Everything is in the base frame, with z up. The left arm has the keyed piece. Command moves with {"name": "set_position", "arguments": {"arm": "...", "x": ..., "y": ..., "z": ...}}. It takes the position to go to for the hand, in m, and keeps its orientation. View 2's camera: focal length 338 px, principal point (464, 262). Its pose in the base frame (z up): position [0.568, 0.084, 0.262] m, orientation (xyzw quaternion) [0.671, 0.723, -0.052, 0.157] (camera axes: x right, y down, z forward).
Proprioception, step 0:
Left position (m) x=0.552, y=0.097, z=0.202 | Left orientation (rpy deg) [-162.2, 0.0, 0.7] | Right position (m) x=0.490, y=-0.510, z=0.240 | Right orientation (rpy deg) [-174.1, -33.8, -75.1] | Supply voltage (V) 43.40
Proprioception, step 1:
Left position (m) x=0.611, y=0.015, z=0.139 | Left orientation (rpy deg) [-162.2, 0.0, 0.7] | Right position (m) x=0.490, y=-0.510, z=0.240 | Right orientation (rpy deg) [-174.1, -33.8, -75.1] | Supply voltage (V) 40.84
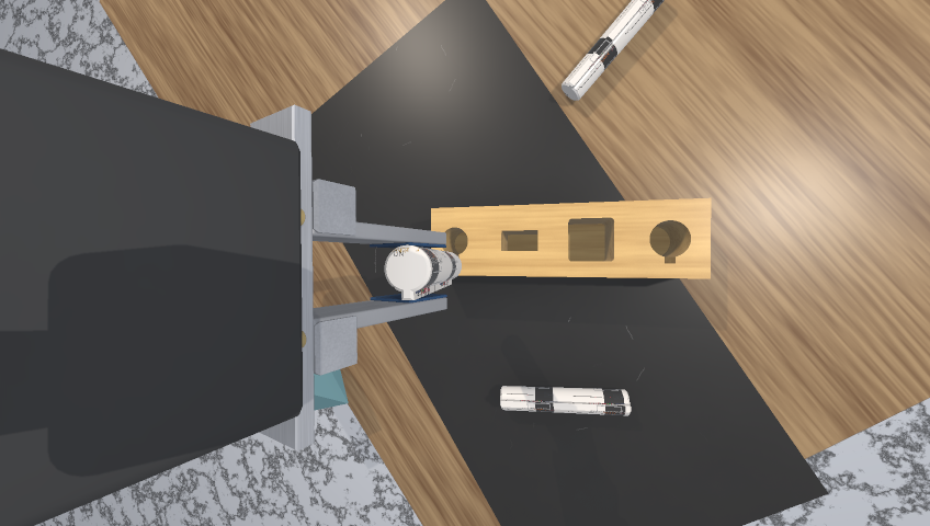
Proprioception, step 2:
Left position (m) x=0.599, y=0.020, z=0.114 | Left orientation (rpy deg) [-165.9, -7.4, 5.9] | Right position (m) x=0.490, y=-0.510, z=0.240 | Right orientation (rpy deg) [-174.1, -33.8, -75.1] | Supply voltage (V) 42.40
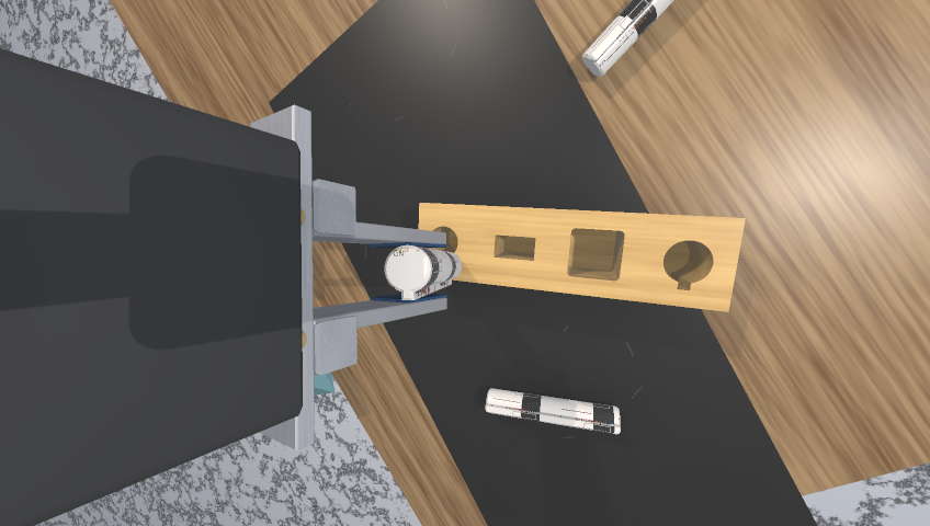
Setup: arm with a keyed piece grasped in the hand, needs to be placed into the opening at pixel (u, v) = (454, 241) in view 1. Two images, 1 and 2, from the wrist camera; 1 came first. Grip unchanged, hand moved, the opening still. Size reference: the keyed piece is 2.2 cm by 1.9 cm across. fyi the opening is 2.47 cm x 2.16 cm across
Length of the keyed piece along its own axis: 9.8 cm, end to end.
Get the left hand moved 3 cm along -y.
{"name": "set_position", "arguments": {"arm": "left", "x": 0.599, "y": -0.010, "z": 0.114}}
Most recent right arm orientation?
[-174.1, -33.8, -75.1]
